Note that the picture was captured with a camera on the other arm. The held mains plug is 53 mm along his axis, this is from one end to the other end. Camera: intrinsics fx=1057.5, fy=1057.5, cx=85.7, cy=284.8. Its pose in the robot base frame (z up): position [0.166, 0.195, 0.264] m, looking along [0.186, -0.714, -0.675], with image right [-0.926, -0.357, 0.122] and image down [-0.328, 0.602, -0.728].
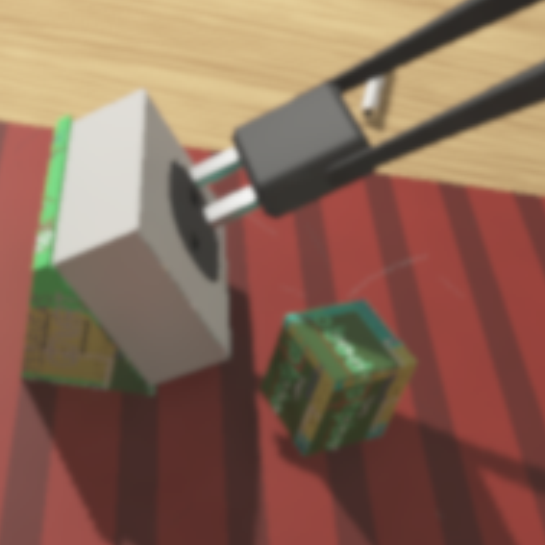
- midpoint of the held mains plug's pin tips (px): (200, 199)
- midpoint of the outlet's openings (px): (195, 220)
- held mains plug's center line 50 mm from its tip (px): (347, 127)
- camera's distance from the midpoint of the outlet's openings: 33.9 cm
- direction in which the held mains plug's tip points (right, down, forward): [-0.88, 0.42, 0.21]
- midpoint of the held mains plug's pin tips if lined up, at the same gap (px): (206, 215)
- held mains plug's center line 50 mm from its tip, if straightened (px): (350, 136)
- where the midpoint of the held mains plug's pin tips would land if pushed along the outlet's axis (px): (189, 204)

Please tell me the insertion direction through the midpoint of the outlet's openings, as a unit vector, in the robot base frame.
[0.75, 0.23, -0.62]

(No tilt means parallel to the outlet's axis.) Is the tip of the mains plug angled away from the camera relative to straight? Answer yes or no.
no

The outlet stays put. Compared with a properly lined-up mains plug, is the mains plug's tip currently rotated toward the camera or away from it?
The tip is rotated 11.1° toward the camera.

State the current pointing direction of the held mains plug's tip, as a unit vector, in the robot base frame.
[0.72, 0.42, -0.56]

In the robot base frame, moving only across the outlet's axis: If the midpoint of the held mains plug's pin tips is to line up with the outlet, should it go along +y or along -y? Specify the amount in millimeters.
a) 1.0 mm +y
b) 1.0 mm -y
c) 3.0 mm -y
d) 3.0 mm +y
d
